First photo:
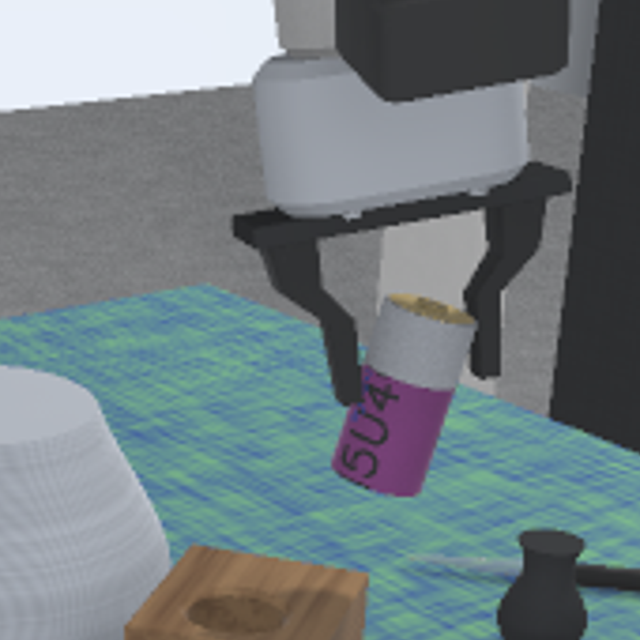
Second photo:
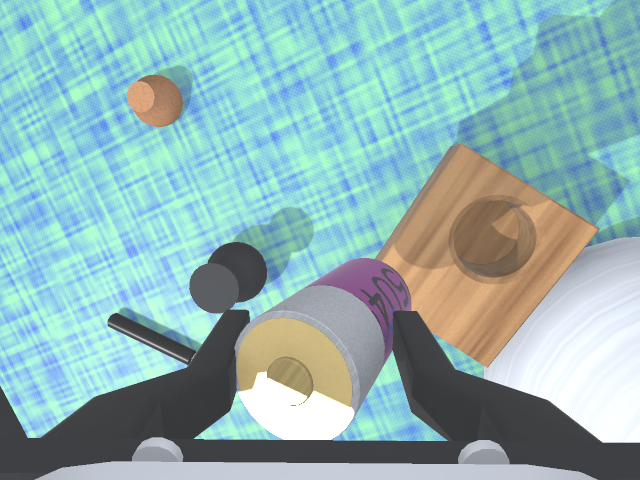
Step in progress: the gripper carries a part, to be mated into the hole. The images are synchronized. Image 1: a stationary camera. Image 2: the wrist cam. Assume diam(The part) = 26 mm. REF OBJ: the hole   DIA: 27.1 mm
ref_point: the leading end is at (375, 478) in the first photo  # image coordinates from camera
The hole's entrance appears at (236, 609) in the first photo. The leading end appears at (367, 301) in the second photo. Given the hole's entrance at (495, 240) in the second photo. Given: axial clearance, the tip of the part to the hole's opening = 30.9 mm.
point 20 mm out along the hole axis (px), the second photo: (512, 252)
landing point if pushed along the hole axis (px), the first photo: (366, 580)

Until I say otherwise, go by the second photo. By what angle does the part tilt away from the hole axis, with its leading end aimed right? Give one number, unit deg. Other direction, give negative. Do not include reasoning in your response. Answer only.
+13

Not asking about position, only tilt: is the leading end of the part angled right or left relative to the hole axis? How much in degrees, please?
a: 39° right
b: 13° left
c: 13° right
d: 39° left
c
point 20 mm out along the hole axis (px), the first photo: (240, 541)
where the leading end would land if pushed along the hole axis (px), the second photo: (371, 274)

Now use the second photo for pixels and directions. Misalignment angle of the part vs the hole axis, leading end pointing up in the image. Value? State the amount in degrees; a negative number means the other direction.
-1

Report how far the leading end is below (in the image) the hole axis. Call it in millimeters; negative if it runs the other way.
+13.6

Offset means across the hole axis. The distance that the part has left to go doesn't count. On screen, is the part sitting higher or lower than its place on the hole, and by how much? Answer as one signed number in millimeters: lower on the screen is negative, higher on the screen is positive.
-13.6 mm
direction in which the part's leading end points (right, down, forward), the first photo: [-0.25, 0.90, 0.36]
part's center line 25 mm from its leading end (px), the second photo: (337, 331)
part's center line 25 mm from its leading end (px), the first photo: (402, 394)
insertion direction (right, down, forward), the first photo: [-0.03, 0.92, 0.40]

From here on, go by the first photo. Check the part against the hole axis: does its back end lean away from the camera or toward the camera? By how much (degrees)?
4° away
